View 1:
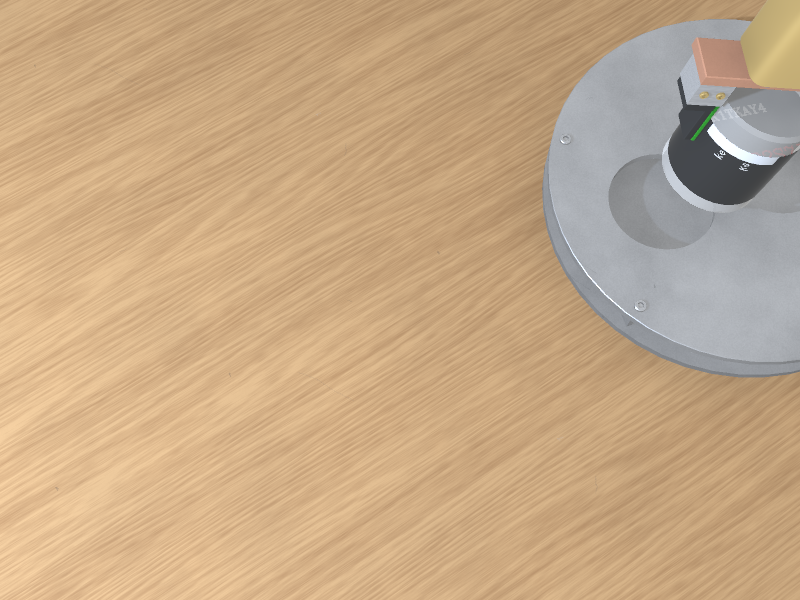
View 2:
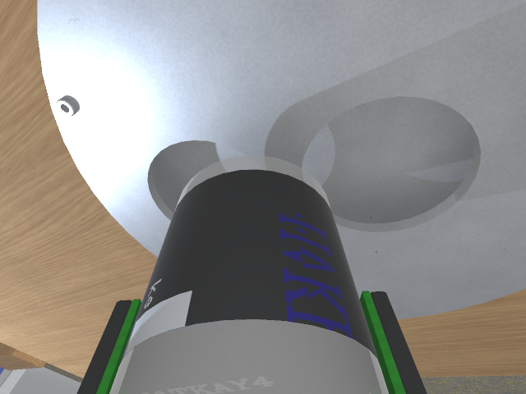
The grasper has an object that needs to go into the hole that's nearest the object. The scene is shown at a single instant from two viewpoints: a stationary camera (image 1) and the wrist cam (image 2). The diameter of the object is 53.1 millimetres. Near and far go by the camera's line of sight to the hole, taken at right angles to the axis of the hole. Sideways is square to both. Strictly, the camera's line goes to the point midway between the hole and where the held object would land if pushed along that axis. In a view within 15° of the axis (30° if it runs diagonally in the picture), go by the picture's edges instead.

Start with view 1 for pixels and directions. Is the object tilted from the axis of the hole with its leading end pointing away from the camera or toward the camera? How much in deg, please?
9° toward
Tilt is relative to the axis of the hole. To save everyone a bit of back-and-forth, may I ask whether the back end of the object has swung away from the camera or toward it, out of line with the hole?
Away
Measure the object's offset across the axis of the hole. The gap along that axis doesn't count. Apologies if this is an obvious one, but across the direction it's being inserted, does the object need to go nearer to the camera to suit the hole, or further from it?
nearer
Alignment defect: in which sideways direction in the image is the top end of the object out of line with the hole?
Right
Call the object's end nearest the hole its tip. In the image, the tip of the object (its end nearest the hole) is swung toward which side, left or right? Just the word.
left
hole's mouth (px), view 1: (662,200)
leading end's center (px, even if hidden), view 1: (708,171)
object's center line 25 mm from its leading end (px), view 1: (730,144)
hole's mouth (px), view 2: (212,199)
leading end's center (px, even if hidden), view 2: (254,217)
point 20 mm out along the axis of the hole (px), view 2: (197,234)
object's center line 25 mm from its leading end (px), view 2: (253,276)
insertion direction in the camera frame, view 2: [0.17, -0.66, 0.74]
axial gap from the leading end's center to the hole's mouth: 16.1 mm
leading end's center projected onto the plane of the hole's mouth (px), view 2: (261,189)
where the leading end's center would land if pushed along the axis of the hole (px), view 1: (699,185)
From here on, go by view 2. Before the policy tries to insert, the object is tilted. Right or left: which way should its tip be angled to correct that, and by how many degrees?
Right, 9 degrees
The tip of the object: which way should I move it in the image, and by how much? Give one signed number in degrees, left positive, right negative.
-9°
